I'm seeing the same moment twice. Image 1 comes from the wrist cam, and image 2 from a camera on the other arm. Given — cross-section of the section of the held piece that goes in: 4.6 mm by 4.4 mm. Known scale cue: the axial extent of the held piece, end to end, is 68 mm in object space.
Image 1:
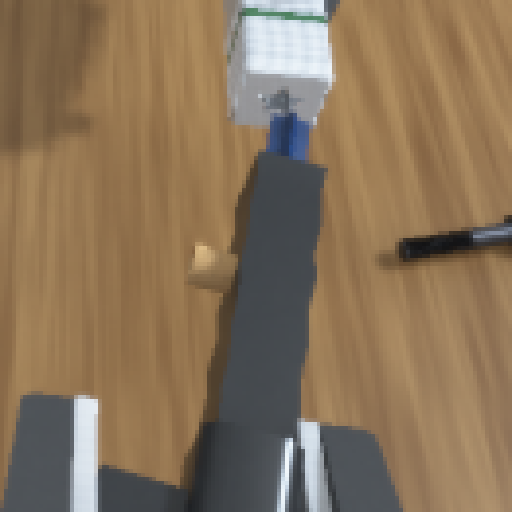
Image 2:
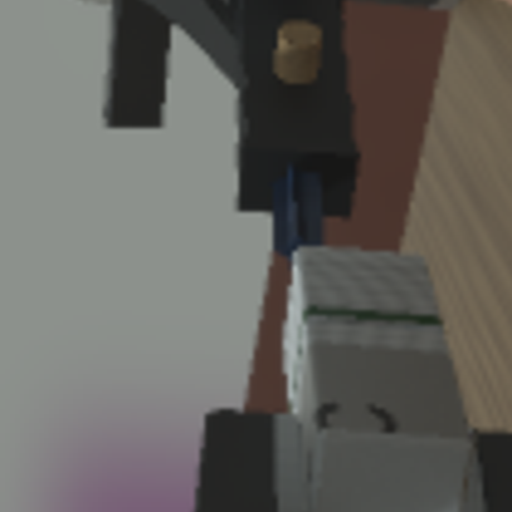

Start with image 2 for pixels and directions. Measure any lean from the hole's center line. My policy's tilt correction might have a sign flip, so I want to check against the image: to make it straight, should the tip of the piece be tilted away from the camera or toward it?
The tip should be tilted toward the camera.

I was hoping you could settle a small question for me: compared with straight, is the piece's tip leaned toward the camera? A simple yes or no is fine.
No

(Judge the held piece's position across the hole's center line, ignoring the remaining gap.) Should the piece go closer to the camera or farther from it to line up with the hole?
Farther

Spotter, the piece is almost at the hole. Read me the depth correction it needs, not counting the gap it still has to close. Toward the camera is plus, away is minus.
-1 mm
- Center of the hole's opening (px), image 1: (280, 102)
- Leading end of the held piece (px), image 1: (289, 122)
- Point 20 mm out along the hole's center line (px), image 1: (291, 240)
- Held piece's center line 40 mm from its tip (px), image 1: (245, 439)
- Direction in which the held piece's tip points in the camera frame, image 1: [0.26, -0.72, 0.64]
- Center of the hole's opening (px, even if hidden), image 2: (353, 301)
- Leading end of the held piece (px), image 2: (301, 253)
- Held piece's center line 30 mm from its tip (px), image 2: (289, 56)
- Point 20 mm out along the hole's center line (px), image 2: (333, 181)
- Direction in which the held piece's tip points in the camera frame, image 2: [-0.06, 0.55, -0.83]
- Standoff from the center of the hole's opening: 6 mm
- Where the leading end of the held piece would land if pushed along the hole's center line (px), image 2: (306, 294)
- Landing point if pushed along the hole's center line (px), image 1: (285, 81)
